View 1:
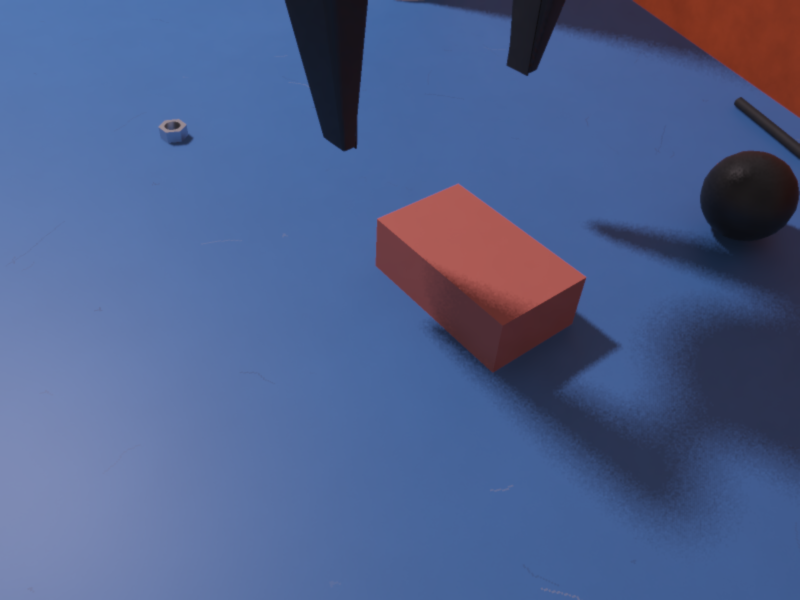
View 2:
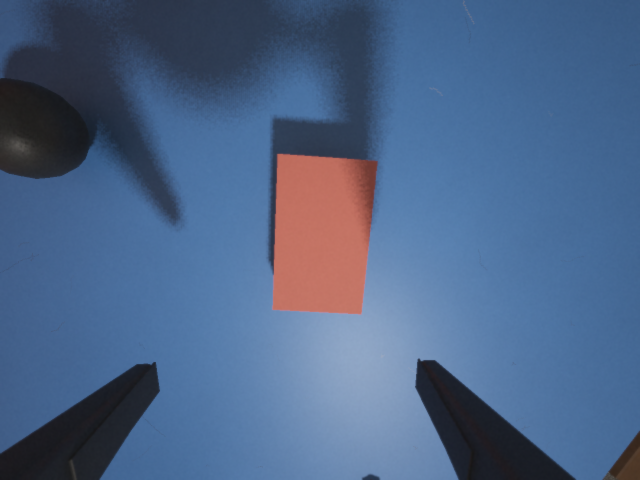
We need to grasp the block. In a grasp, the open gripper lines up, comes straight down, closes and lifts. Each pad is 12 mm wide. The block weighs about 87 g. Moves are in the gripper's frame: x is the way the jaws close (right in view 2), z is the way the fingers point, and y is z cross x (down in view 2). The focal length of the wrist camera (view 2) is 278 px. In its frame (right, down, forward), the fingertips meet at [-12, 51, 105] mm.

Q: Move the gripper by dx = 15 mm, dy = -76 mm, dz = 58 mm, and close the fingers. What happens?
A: It's held firmly, and lifts cleanly.
